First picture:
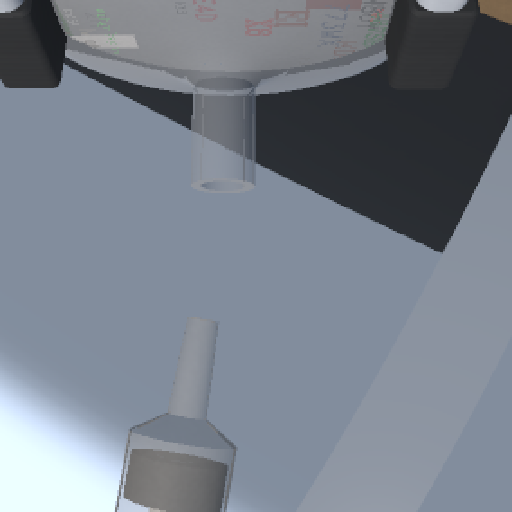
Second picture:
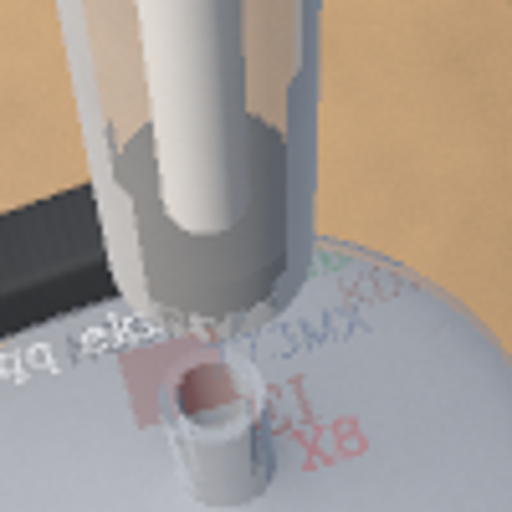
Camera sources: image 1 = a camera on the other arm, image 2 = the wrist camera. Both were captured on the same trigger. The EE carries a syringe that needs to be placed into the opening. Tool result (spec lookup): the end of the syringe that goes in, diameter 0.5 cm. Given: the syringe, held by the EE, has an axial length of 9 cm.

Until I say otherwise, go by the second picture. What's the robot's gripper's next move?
Tilt the syringe's back end 9° away from the camera, pivoting on its leading end. Shift the syringe 2 mm left and 2 mm away from the camera. Then slide it straight in.
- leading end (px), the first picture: [203, 319]
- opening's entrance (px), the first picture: [222, 186]
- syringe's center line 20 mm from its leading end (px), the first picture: [177, 470]
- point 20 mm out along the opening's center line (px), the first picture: [221, 339]
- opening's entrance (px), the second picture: [212, 394]
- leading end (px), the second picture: [217, 317]
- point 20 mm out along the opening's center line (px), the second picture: [187, 278]
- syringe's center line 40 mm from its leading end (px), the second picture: [197, 92]
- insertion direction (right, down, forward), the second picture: [0.07, 0.66, 0.75]
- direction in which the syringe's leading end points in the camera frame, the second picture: [0.01, 0.54, 0.84]
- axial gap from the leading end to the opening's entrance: 17 mm
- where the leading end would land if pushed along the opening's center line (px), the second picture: [236, 415]
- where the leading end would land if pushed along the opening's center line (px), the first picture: [205, 188]
